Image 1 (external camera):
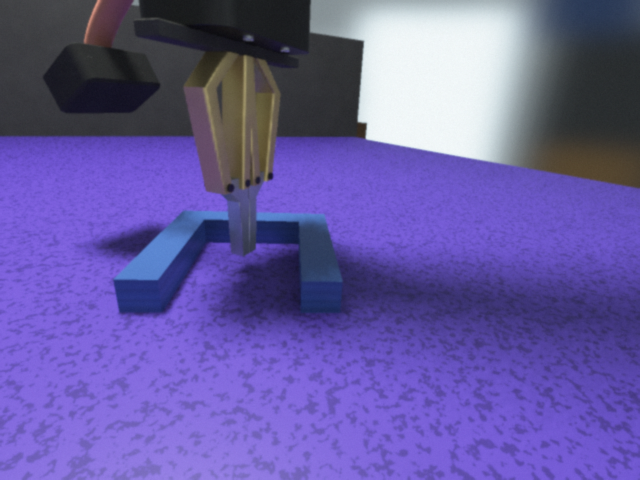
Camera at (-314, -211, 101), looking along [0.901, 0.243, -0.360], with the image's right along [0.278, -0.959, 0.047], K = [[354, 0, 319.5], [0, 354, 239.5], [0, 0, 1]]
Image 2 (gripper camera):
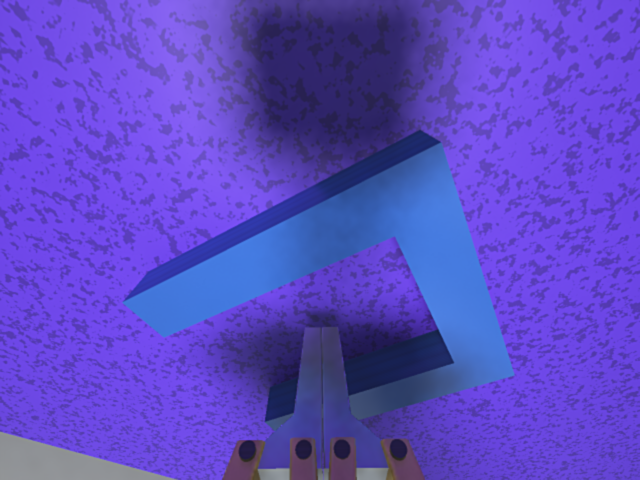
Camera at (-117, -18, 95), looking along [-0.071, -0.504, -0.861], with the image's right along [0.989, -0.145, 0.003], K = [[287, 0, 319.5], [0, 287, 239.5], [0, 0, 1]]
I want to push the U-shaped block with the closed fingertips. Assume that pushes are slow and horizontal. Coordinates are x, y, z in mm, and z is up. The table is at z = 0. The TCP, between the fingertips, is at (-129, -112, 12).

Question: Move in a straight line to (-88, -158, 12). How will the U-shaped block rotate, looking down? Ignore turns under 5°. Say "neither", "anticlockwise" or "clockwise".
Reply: anticlockwise

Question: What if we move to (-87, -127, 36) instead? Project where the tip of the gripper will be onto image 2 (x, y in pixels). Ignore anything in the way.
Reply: (445, 404)

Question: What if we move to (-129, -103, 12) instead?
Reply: (318, 321)

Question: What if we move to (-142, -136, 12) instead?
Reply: (301, 374)
